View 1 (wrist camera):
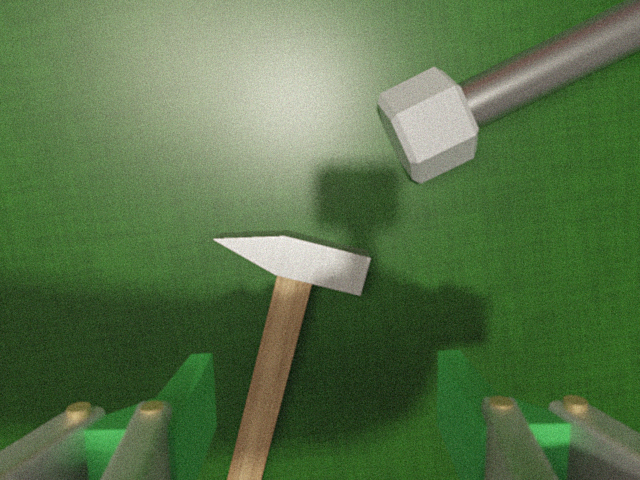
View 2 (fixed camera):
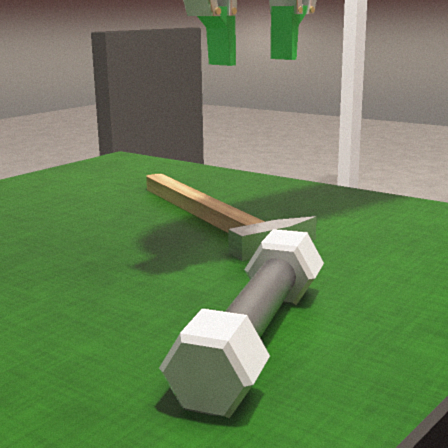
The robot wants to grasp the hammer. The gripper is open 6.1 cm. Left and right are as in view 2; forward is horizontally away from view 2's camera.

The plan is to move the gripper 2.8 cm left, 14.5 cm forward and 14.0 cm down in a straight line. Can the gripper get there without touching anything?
No
